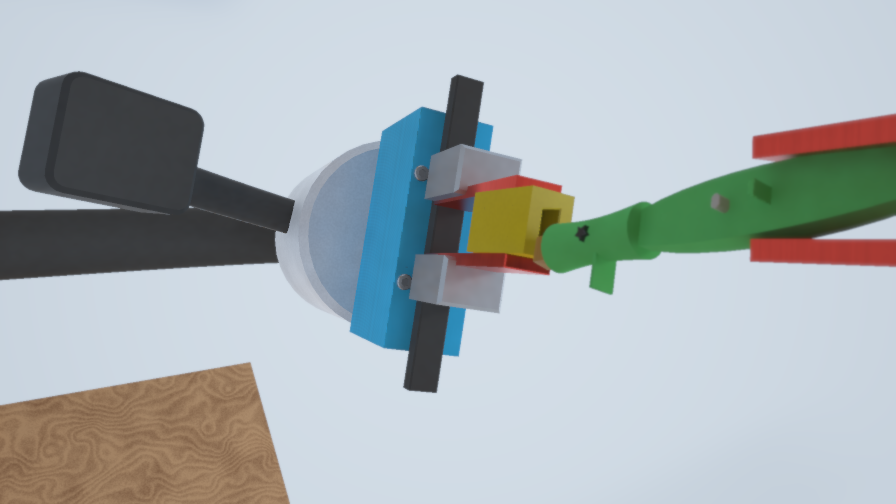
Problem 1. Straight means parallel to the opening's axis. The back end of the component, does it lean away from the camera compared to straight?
Yes
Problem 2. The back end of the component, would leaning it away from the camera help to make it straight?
No
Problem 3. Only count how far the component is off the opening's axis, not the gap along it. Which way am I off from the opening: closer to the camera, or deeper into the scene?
Closer to the camera.
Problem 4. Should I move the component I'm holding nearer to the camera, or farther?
I should move it farther.
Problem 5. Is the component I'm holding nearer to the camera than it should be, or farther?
It's nearer than it should be.
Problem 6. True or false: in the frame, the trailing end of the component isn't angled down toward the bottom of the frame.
True
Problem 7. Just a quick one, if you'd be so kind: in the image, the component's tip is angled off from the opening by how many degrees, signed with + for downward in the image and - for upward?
+9°
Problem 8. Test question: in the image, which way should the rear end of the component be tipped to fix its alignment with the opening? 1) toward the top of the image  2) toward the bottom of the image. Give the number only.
2
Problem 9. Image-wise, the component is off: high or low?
Low
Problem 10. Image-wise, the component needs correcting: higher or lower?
Higher
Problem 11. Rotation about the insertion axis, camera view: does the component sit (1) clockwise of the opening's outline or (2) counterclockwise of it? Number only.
1
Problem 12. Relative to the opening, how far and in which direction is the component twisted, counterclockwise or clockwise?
It's twisted 7° clockwise.
